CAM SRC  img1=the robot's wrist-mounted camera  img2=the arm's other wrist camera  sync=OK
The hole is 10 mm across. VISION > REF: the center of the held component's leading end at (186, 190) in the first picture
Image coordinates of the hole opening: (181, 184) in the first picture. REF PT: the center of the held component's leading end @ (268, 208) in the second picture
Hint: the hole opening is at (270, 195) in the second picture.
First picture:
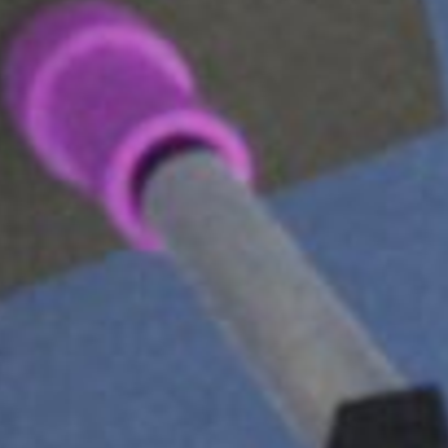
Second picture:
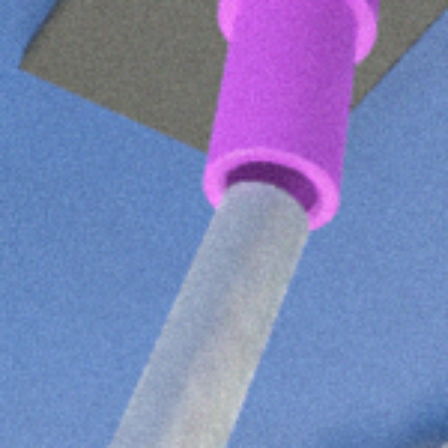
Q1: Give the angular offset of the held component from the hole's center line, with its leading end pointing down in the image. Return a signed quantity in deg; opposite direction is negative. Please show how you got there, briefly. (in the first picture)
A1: Leading end at (186, 190)
30 mm back along its center line: (316, 364)
If it were straight, that would be at (297, 311)
The difference has a component of 60.2 px down in the image
At about 10.68 px/mm, that's 60.2 / 10.68 = 5.6 mm
Its back end leans asin(5.6 / 30) = 11° that way, so its leading end points up in the image
Final answer: -11
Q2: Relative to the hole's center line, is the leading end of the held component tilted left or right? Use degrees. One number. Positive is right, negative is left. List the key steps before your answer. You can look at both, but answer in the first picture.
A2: Leading end at (186, 190)
30 mm back along its center line: (316, 364)
If it were straight, that would be at (297, 311)
The difference has a component of 20.6 px right
At about 11.35 px/mm, that's 20.6 / 11.35 = 1.8 mm
Its back end leans asin(1.8 / 30) = 3° that way, so its leading end points left
Final answer: -3
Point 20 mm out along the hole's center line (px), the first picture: (249, 259)
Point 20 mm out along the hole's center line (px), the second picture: (245, 358)
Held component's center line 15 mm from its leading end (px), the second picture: (222, 317)
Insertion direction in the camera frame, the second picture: [0.21, -0.63, 0.74]
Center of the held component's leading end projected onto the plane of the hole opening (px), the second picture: (270, 195)
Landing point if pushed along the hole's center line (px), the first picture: (181, 184)
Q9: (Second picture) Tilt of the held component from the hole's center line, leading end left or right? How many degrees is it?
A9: 11° right
